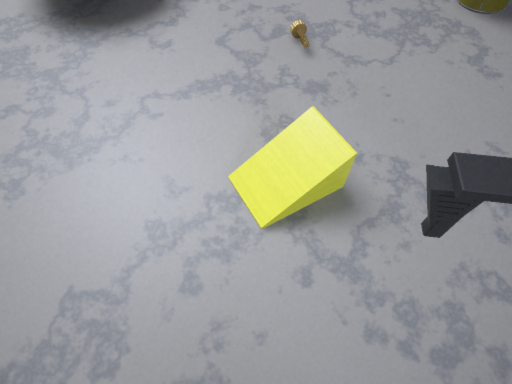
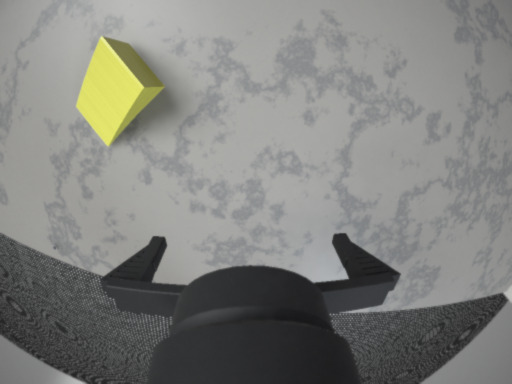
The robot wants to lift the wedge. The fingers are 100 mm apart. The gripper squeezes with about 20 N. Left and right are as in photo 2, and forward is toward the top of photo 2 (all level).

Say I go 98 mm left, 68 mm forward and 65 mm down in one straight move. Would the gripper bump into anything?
No
